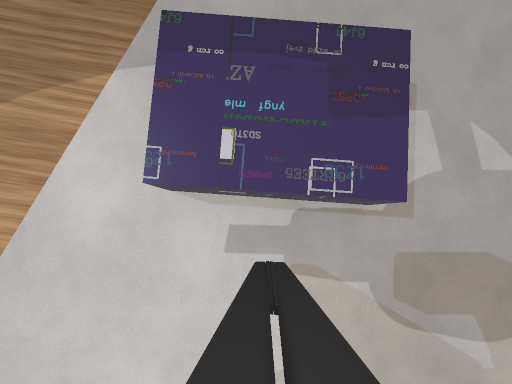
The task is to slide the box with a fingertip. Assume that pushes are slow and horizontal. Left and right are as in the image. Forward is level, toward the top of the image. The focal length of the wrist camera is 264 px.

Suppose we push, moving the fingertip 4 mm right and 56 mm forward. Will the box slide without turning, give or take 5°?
Yes.

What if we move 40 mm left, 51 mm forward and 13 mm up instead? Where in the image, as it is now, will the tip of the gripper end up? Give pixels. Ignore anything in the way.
(166, 134)

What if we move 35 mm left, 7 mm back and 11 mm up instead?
(176, 289)

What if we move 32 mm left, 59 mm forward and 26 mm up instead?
(176, 100)

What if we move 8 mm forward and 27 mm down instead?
(266, 238)
